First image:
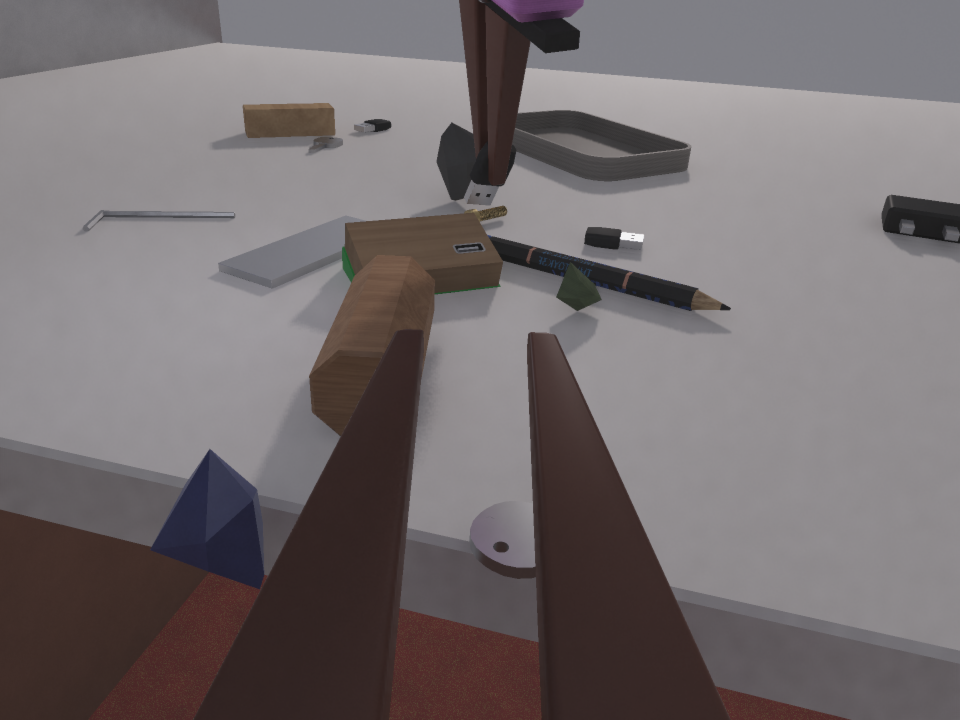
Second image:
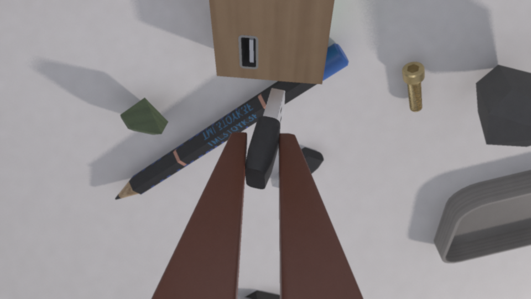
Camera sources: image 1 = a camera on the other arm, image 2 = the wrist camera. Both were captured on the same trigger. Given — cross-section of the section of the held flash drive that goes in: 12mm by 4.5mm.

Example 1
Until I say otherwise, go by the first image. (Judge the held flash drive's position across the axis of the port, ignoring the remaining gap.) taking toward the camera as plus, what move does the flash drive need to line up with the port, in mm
+13 mm

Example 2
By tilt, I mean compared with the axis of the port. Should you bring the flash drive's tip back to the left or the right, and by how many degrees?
The right, 12°

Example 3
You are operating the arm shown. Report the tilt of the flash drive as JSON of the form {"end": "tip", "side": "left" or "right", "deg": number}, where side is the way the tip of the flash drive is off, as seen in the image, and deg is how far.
{"end": "tip", "side": "left", "deg": 12}

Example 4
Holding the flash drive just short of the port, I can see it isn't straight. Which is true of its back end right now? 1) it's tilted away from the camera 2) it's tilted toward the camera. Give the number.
2

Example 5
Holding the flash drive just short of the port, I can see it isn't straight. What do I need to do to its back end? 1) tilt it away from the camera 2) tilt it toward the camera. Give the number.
1
